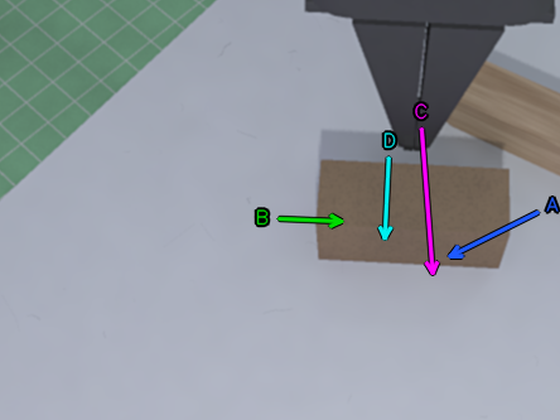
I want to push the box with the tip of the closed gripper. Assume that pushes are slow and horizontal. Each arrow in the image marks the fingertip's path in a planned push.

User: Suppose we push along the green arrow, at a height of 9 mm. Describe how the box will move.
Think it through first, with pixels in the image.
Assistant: The push goes from [279, 218] to [341, 221].
In the image, it goes mostly right.
The center of mass is at [411, 215]. Projected to the push's height, it's at [410, 223].
The push's line passes through the center of mass.
Pushing right, through the center of mass, slides it with almost no turn.
Answer: It slides along with almost no turn.
